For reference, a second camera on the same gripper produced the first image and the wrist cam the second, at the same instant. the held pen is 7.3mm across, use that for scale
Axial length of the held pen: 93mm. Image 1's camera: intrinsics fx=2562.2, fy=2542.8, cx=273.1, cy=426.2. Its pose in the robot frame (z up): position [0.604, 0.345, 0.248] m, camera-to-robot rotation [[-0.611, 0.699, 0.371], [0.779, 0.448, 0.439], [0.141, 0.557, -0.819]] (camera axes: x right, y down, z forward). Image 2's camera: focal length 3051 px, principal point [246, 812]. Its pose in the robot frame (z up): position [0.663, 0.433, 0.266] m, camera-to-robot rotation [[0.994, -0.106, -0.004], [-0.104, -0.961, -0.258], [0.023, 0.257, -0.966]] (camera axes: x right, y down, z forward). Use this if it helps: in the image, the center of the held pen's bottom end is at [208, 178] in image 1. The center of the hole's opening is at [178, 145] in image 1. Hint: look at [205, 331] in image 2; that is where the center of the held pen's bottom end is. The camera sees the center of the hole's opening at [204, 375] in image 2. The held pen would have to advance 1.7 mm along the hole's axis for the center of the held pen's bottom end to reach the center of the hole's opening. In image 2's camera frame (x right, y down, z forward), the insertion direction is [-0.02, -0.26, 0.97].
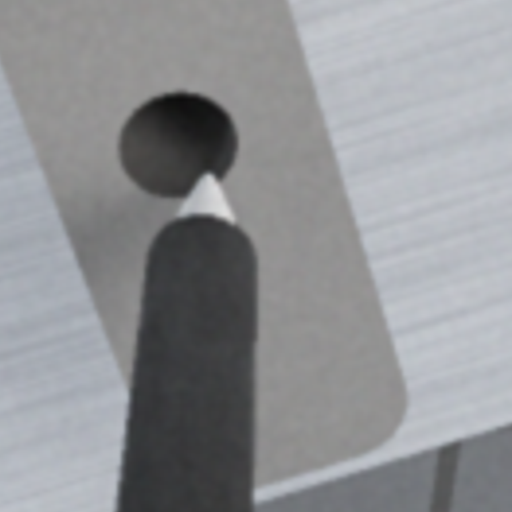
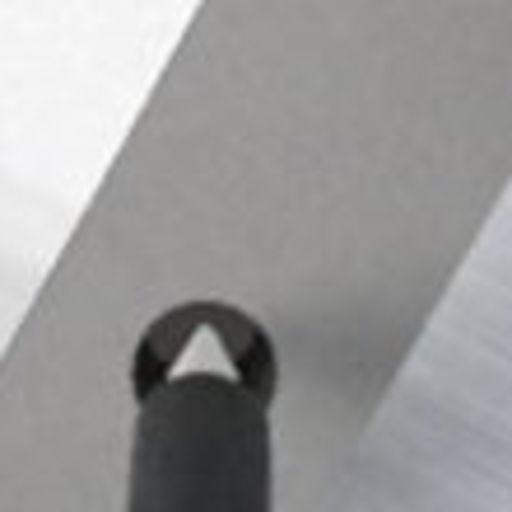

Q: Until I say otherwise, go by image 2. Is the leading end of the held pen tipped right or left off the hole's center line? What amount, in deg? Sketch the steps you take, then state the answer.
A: Leading end at [205, 331]
20 mm back along its center line: [201, 454]
If it were straight, that would be at [209, 372]
The difference has a component of 8.6 px left
At about 19.19 px/mm, that's 8.6 / 19.19 = 0.4 mm
Its rear end leans asin(0.4 / 20) = 1° that way, so its leading end points right
=> 1° right
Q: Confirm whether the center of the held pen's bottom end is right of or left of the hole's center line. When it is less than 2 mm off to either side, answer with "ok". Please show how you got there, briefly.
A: Leading end at [205, 331], hole at [204, 375]
Gap along the axis ≈ 1.7 mm
Pushed straight in, it lands at [205, 328]
Its miss has a component of 0.8 px right
Scale that way ≈ 16.99 px/mm
Offset = 0.8 / 16.99 = 0.0 mm
=> ok
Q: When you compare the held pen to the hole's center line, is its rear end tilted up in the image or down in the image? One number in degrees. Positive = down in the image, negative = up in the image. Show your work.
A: Leading end at [205, 331]
20 mm back along its center line: [201, 454]
If it were straight, that would be at [209, 372]
The difference has a component of 83.3 px down in the image
At about 19.36 px/mm, that's 83.3 / 19.36 = 4.3 mm
Its rear end leans asin(4.3 / 20) = 12° that way, so its leading end points up in the image
=> 12
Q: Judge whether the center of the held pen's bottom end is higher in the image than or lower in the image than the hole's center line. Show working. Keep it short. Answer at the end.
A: Leading end at [205, 331], hole at [204, 375]
Gap along the axis ≈ 1.7 mm
Pushed straight in, it lands at [205, 328]
Its miss has a component of 46.7 px up in the image
Scale that way ≈ 17.23 px/mm
Offset = 46.7 / 17.23 = 2.7 mm
=> Higher
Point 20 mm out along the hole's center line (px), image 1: [212, 287]
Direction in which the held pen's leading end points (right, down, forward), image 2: [0.00, -0.46, 0.89]
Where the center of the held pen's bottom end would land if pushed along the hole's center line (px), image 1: [205, 167]
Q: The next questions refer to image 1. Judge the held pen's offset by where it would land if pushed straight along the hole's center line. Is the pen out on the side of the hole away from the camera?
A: Yes
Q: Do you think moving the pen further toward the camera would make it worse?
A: No
